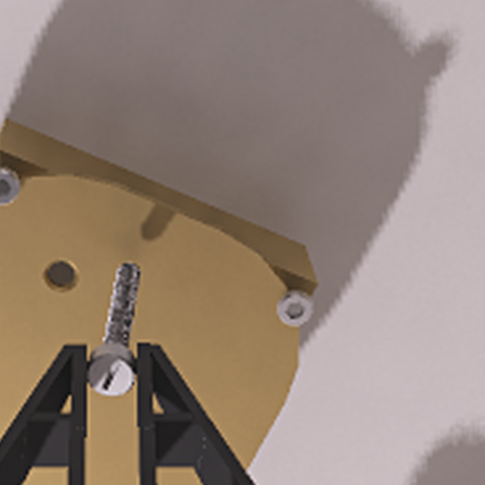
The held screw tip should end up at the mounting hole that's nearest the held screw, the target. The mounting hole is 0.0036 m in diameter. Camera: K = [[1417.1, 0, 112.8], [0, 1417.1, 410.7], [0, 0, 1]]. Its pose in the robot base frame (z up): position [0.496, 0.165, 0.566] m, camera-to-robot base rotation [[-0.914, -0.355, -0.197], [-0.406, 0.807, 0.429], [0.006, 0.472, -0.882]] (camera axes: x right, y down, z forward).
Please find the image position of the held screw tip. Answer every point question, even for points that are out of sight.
(129, 271)

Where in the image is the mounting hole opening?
(61, 275)

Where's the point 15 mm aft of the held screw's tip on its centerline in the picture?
(118, 333)

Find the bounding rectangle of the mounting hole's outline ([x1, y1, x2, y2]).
[47, 262, 75, 288]

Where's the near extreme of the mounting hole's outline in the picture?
(61, 262)

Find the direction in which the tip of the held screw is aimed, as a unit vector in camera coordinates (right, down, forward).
[0.10, -0.56, 0.82]

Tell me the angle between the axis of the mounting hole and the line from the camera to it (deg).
23°

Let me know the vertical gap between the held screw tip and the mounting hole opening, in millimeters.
2.7 mm

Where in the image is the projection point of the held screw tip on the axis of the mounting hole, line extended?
(60, 283)

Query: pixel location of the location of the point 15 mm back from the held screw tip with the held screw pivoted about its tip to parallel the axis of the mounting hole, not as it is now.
(131, 321)

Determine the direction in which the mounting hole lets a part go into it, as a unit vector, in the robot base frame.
[0.00, 0.00, -1.00]

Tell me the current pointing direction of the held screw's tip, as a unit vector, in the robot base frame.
[-0.05, -0.14, -0.99]

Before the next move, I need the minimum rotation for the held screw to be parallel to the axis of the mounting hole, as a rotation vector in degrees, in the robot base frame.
[8, -3, 0]

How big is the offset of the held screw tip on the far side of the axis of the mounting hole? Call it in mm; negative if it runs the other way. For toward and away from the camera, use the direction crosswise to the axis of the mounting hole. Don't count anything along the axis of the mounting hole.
-1.8

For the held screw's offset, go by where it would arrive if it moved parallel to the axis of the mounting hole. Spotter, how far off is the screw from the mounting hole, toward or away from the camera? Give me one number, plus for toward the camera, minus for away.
+1.8 mm

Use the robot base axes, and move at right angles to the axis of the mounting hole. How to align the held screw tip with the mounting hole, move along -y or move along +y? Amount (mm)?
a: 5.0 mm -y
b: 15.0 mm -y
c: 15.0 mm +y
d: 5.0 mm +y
d

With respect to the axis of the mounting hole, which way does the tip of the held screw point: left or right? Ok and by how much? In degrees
Right, 6°

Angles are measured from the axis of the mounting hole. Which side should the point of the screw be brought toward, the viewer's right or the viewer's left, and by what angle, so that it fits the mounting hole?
The viewer's left, 6°

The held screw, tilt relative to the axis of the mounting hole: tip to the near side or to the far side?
Near side

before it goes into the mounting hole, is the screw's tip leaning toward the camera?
yes

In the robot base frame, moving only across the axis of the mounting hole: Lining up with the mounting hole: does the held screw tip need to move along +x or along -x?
+x
